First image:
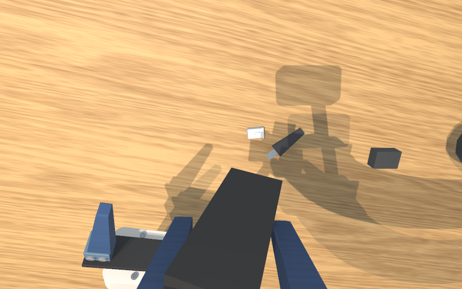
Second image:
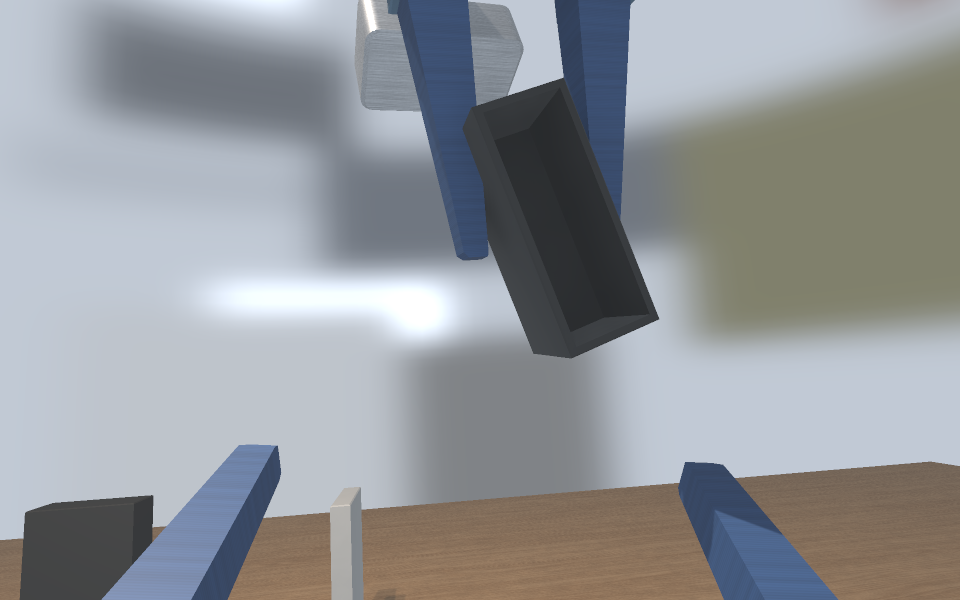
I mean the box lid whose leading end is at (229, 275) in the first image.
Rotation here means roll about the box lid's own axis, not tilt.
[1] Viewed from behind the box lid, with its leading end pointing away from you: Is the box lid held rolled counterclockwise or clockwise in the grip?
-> Clockwise
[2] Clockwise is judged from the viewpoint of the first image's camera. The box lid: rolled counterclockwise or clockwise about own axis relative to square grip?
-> Clockwise
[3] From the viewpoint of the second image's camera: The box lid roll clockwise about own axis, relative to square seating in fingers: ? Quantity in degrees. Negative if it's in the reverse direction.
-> -17
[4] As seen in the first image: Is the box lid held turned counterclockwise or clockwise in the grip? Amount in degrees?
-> Clockwise, 17°
